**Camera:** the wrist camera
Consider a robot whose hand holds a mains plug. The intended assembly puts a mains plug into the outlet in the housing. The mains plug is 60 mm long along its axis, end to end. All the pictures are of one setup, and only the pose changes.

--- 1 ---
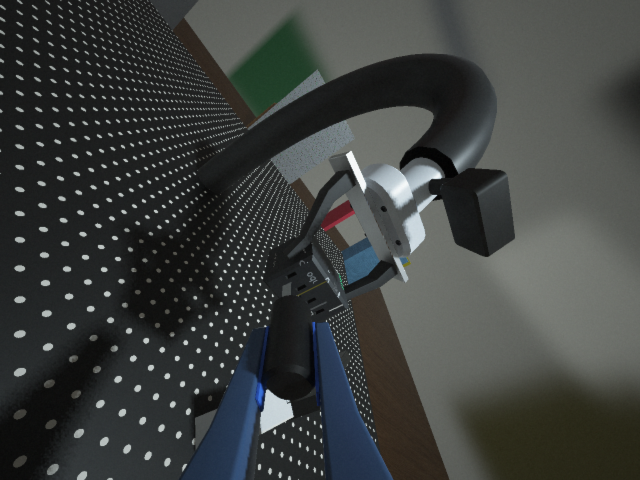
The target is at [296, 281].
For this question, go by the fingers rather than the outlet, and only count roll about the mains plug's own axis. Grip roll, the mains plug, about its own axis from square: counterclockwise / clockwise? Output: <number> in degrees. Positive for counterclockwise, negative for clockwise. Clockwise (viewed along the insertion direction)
24.6
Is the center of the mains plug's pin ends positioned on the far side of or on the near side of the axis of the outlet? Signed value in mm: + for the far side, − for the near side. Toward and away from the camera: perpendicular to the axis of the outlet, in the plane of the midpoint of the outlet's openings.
1
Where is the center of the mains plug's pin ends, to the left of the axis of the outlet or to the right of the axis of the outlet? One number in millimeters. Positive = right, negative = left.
-2
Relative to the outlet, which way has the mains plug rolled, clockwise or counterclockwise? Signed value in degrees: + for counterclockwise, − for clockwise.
-1.9
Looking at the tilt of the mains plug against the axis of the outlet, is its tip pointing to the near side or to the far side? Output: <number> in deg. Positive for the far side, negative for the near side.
0.0

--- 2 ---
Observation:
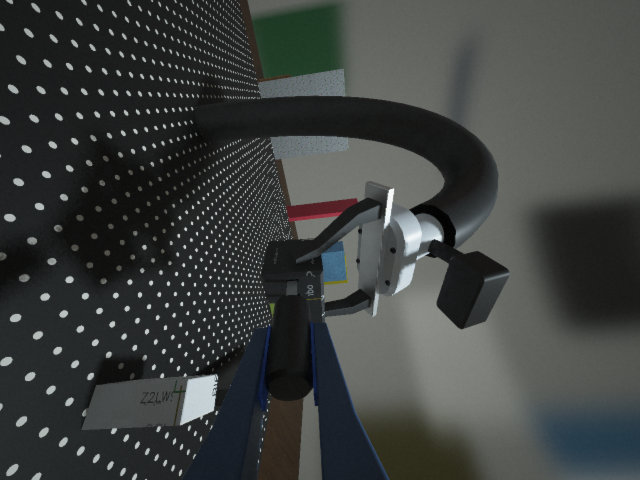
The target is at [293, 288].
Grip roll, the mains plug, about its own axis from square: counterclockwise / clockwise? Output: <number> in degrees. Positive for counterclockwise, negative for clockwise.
0.0
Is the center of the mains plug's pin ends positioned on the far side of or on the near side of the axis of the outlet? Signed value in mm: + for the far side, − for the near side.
0
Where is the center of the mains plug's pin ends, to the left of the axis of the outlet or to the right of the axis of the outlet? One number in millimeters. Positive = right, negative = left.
0
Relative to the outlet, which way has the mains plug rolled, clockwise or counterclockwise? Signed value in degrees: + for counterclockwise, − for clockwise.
0.0
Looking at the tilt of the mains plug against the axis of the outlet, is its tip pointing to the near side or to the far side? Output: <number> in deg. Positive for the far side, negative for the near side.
0.0

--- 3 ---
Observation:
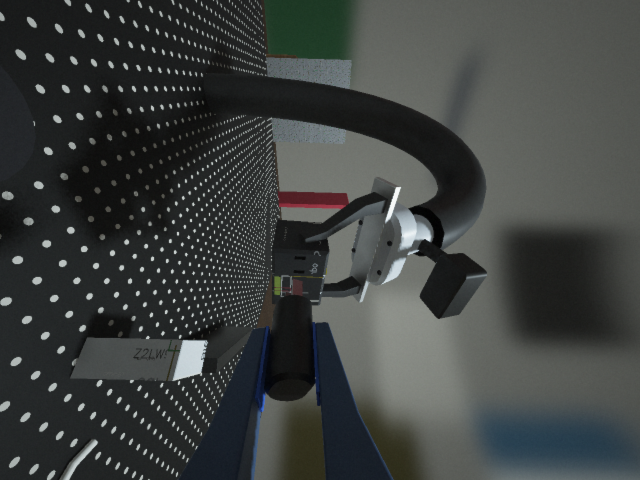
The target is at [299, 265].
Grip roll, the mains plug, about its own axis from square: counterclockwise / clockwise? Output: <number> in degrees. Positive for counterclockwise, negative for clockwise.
-27.0
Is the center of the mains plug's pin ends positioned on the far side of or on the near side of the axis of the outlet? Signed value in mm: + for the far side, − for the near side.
3
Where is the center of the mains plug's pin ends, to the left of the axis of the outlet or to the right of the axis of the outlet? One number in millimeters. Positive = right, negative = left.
-4
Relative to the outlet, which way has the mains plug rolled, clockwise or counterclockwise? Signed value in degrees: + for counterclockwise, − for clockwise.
-18.3
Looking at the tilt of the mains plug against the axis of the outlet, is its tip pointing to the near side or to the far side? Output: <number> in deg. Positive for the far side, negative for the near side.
0.0

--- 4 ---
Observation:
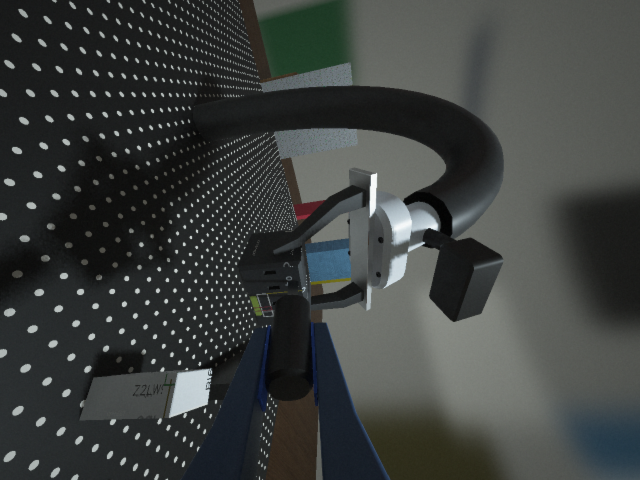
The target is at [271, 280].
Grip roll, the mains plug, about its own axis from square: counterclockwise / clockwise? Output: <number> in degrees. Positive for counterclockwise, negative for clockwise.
-5.2
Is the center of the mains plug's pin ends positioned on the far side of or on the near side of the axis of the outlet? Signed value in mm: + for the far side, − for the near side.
5
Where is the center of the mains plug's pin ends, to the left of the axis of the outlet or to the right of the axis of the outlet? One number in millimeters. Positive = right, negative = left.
14
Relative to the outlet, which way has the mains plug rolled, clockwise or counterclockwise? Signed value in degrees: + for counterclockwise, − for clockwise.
-8.2
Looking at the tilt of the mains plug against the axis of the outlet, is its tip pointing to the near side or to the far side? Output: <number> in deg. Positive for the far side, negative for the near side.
0.8

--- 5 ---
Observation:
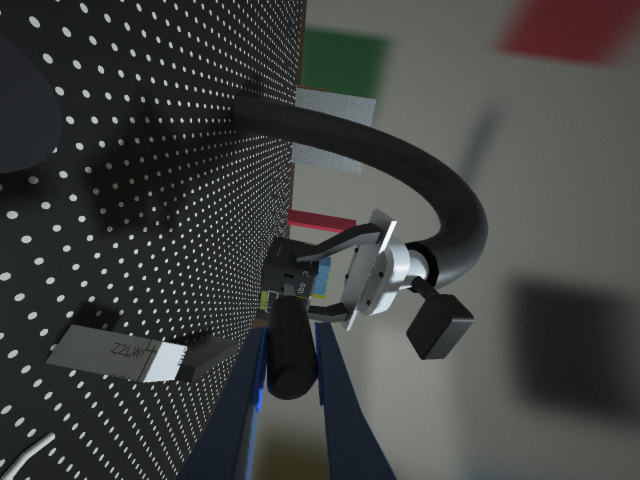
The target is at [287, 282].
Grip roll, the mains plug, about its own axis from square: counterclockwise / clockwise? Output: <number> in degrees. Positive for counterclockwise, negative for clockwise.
-29.7
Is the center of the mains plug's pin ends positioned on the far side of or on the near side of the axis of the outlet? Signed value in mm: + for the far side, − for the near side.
-4
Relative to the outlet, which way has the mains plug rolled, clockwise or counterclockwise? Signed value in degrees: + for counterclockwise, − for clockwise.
-14.6
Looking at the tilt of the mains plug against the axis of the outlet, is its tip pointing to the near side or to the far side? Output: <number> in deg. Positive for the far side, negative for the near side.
6.0

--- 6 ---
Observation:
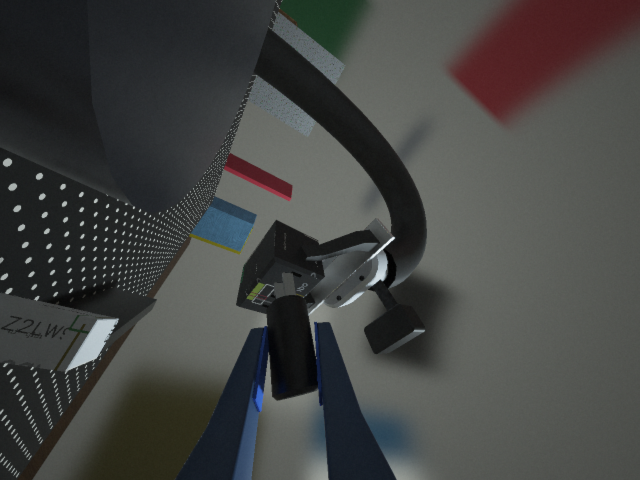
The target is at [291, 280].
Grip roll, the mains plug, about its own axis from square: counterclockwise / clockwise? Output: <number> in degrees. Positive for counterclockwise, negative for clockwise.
-31.7
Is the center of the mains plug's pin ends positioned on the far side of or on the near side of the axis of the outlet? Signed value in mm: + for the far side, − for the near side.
-11
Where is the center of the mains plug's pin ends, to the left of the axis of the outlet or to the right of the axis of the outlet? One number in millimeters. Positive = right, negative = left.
-5
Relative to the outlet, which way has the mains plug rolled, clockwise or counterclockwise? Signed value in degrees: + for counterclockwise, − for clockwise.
7.4
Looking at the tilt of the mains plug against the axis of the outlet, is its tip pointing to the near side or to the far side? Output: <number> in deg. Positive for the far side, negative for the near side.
-14.4

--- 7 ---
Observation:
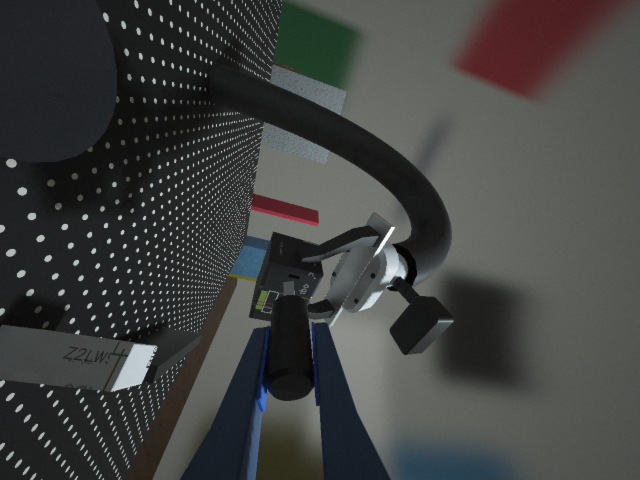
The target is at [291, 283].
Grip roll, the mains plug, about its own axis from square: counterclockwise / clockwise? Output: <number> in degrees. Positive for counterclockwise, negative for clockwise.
0.0
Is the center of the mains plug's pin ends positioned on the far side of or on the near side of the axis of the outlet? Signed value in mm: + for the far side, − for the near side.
-3
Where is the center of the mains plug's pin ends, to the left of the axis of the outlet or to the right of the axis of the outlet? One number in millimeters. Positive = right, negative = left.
-1
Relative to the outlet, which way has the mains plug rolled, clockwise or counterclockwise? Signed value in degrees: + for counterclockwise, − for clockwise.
24.1
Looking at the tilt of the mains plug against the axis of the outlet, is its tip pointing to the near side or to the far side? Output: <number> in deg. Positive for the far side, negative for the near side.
1.6

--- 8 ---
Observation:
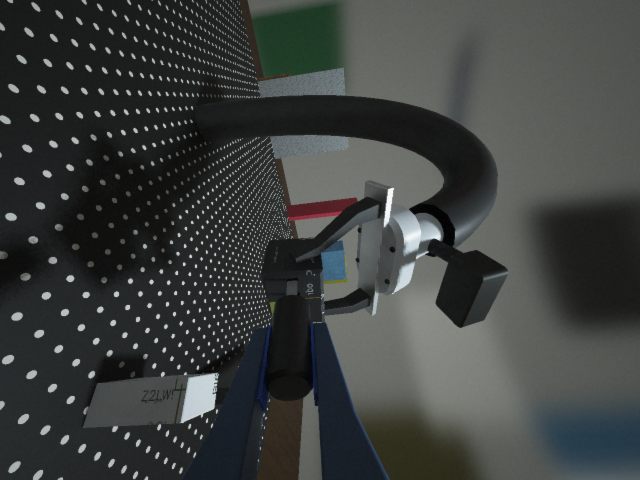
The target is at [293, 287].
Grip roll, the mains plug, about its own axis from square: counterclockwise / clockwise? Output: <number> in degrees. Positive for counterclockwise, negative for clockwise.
0.0
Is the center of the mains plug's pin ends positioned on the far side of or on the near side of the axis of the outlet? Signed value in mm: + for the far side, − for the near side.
0
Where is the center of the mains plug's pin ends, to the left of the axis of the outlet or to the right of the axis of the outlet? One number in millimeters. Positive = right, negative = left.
0
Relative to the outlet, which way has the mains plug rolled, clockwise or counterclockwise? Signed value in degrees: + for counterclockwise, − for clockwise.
0.0
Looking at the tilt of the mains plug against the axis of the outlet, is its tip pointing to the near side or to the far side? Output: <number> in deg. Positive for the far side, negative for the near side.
-0.2
